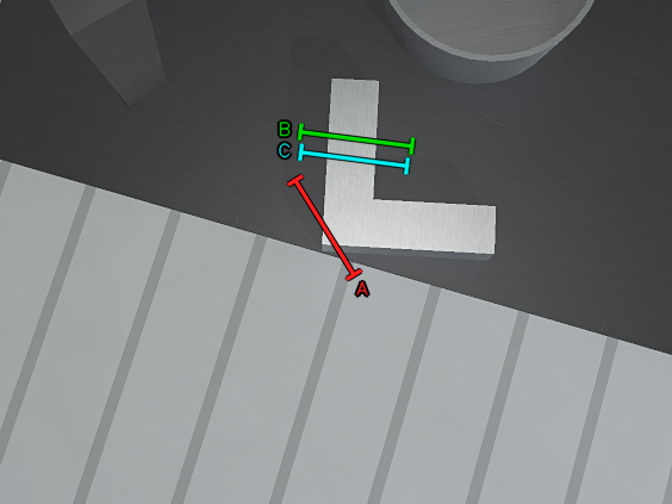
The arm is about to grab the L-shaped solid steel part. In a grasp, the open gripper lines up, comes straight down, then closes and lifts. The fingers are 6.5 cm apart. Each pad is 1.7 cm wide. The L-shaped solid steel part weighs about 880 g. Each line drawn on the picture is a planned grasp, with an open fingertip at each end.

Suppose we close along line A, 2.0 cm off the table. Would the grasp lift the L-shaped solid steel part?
No.
